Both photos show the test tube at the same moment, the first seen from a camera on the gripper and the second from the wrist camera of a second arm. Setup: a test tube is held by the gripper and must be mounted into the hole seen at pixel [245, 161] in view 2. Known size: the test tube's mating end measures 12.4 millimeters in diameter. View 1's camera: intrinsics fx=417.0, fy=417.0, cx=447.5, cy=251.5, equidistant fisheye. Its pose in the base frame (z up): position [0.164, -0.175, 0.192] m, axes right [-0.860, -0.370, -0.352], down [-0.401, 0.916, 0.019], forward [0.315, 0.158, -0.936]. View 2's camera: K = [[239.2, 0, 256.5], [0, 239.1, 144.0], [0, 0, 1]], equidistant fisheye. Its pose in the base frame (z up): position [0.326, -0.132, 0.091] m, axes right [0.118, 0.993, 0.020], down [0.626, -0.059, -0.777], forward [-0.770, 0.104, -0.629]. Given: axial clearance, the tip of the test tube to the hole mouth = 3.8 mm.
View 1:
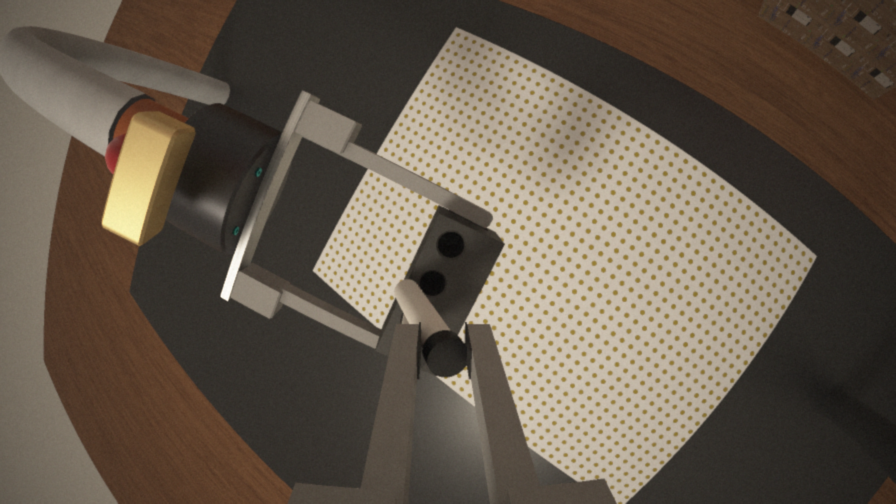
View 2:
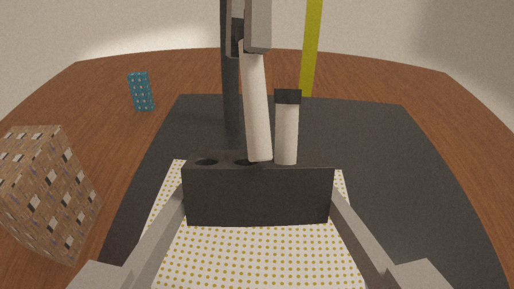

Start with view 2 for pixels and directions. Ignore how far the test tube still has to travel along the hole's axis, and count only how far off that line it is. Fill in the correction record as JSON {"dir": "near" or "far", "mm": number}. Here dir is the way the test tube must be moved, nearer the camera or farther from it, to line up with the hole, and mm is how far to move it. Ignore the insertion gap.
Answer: {"dir": "far", "mm": 10.4}

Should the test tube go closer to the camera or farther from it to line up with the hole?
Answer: Farther

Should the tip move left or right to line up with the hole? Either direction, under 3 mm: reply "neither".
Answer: left

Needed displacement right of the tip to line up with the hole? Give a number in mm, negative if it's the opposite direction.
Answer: -7.8

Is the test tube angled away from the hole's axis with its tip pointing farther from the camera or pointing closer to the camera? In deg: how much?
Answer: closer, 14°

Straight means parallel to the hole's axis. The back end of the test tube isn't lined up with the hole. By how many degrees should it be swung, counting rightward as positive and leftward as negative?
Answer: +6°
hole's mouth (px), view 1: (432, 284)
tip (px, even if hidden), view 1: (406, 290)
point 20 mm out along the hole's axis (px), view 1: (432, 297)
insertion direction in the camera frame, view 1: [-0.03, -0.23, 0.97]
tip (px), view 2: (260, 160)
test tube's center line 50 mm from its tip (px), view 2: (251, 64)
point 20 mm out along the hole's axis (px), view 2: (245, 125)
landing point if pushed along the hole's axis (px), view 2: (260, 167)
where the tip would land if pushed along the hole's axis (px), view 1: (406, 288)
